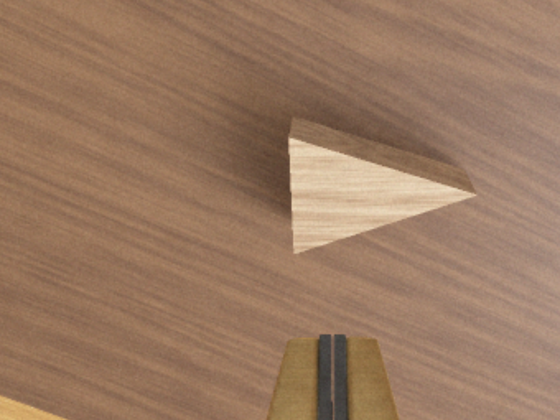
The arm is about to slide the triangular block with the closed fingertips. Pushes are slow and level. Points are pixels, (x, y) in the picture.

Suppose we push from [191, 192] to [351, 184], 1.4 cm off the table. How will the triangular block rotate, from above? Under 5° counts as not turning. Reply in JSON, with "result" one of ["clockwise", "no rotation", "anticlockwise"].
{"result": "no rotation"}
